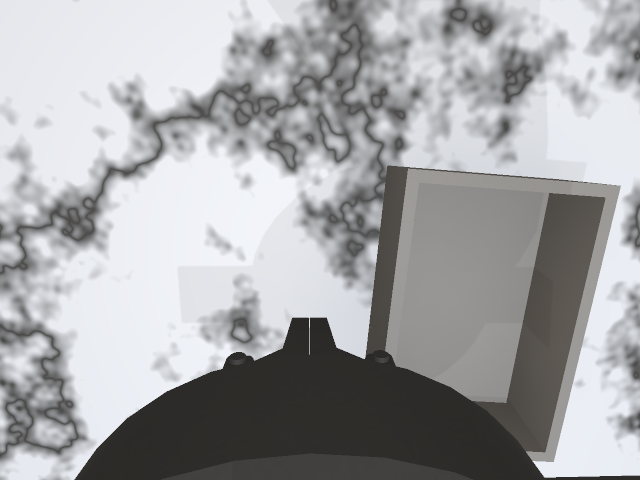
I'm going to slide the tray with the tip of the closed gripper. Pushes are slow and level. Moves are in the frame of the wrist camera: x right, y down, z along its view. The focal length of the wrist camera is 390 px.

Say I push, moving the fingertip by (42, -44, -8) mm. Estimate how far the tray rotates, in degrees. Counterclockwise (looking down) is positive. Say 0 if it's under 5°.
-20

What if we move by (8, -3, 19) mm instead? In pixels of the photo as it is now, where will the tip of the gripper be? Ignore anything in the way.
(330, 324)

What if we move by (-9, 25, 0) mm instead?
(285, 411)

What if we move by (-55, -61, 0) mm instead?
(161, 178)

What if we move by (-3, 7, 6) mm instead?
(301, 358)
